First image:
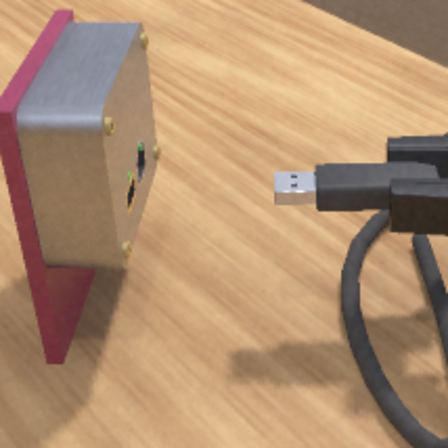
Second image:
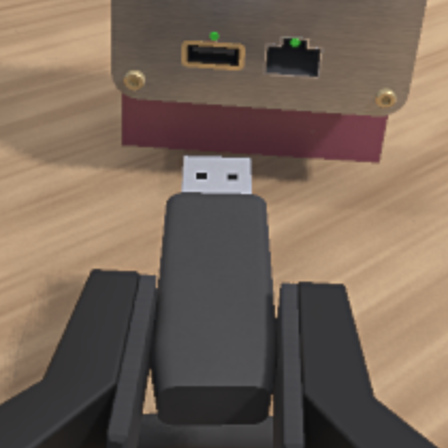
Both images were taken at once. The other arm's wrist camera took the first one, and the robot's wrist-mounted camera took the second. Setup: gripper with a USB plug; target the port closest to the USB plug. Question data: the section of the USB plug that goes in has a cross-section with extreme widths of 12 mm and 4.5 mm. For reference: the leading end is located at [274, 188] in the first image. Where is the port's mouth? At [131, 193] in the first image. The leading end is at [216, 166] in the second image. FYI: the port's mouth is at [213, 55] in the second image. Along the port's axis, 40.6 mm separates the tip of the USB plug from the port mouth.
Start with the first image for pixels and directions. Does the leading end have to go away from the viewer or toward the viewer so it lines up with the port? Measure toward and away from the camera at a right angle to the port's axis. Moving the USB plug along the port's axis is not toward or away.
Toward
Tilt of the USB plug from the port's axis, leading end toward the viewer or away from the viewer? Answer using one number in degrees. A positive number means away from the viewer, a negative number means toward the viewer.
-3
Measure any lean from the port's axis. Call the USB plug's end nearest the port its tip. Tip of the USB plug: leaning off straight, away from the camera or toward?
Toward
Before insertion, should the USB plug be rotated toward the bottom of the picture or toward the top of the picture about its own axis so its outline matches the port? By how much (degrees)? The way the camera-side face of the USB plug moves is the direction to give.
0°
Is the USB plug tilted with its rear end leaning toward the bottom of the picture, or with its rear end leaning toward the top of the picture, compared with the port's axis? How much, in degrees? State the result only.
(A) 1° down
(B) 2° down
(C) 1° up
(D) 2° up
D
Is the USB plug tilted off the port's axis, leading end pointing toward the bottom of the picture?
Yes
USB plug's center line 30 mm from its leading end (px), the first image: [377, 186]
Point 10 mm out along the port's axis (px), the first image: [166, 193]
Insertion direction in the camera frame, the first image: [-1.00, -0.01, 0.00]
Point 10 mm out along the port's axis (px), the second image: [210, 77]
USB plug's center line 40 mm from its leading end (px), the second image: [214, 356]
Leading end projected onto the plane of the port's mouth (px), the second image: [228, 56]
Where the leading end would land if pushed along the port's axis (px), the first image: [133, 187]
